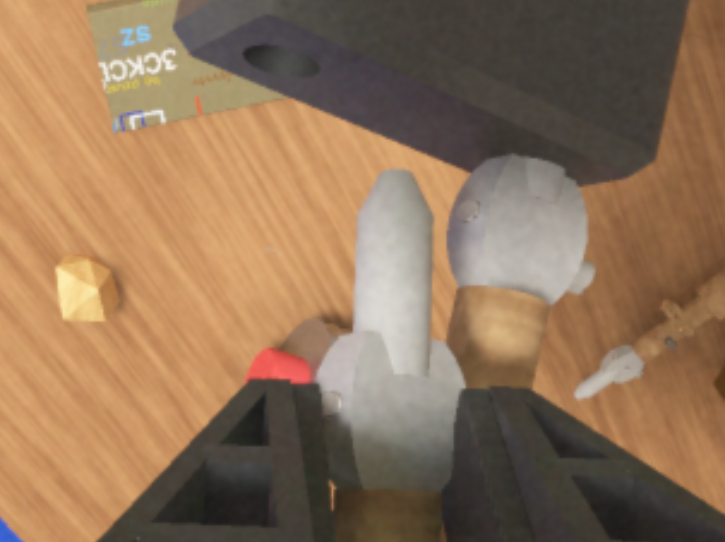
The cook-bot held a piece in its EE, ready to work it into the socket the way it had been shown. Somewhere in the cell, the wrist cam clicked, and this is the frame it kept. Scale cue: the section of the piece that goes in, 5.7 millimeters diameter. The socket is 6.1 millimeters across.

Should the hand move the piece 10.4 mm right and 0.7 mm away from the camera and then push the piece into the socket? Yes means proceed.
No. That move goes the wrong way. Swing the piece's rear end 11° left, pivoting on its tip. Move the piece 10.4 mm left and 0.7 mm away from the camera. Then push it straight in.
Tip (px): [396, 173]
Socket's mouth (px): [281, 61]
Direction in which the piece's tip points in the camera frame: [0.04, -1.00, 0.07]
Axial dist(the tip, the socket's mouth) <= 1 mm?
No
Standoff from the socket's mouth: 6.9 mm
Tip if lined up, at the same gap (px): [261, 148]
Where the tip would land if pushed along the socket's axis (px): [416, 86]
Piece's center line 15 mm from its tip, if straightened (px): [352, 366]
